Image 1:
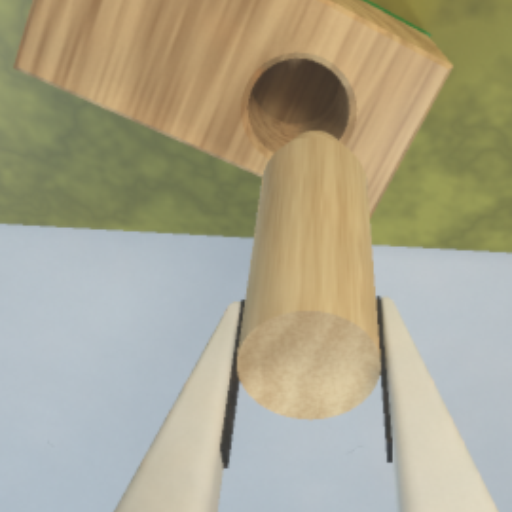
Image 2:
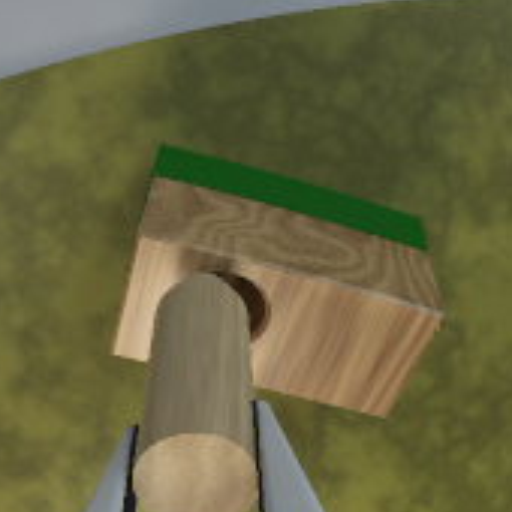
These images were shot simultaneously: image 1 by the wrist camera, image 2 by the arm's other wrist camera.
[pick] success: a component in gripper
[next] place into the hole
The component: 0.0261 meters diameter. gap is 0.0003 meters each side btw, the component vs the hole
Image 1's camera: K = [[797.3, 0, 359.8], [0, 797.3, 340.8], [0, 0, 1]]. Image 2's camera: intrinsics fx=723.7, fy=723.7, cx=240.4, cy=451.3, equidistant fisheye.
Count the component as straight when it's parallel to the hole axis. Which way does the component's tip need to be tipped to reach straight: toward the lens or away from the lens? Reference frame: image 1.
Away from the lens, by 6.5°.
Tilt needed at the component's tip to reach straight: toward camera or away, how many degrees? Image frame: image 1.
Away, 6.5°
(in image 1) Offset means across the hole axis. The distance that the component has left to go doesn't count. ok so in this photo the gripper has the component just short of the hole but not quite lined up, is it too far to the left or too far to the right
too far to the right
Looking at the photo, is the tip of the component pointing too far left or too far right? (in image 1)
It's pointing too far right.
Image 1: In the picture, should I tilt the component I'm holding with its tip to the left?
Yes
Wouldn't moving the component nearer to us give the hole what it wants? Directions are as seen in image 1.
Yes
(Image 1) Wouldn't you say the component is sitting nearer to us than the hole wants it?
No
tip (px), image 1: [315, 158]
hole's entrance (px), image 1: [299, 112]
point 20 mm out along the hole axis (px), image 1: [302, 136]
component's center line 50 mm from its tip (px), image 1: [312, 264]
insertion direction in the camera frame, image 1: [-0.10, -0.53, 0.84]
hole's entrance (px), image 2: [222, 311]
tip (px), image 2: [202, 295]
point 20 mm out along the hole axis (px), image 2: [219, 352]
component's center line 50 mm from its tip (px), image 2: [199, 389]
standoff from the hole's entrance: 5.1 mm
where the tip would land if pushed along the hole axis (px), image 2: [203, 285]
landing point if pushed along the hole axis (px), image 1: [314, 151]
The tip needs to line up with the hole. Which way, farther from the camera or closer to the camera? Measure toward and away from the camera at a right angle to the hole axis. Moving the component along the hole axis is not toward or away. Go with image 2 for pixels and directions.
farther
